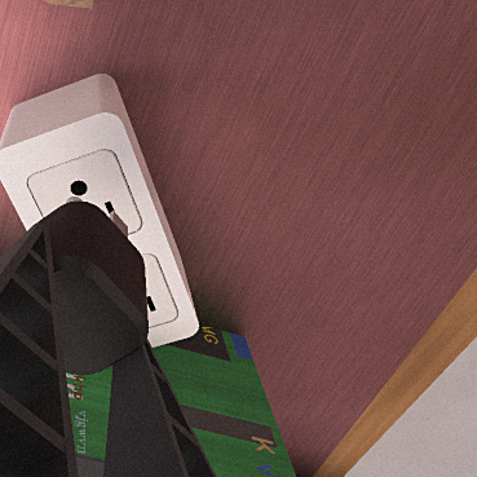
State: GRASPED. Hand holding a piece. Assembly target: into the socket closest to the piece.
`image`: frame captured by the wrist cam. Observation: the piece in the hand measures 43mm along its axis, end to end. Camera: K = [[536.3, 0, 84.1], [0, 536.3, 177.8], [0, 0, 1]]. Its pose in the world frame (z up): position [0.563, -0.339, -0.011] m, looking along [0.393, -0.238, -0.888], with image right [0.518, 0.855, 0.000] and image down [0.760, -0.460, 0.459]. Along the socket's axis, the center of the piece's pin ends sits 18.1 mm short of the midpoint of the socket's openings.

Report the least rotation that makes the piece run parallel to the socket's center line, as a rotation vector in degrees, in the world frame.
[-2, 4, 0]
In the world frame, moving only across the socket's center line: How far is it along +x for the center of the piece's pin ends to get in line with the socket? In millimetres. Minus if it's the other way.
4.7
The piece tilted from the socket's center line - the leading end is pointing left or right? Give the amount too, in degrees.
4° right
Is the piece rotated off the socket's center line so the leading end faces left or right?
Right
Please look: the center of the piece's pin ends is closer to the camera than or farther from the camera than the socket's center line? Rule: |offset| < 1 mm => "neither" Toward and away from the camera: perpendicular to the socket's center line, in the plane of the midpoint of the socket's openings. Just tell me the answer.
Closer
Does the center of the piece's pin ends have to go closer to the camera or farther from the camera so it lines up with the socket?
Farther
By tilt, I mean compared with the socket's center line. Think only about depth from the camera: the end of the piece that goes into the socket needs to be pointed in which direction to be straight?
Toward the camera
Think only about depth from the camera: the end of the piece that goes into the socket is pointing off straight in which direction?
Away from the camera
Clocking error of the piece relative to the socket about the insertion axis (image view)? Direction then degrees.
CCW 18 deg
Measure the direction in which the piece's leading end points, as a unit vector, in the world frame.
[0.07, 0.04, -1.00]
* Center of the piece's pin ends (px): (88, 218)
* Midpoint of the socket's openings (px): (85, 204)
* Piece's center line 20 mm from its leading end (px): (83, 260)
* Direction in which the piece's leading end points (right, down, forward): [0.07, -0.42, 0.90]
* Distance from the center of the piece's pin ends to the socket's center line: 5.9 mm
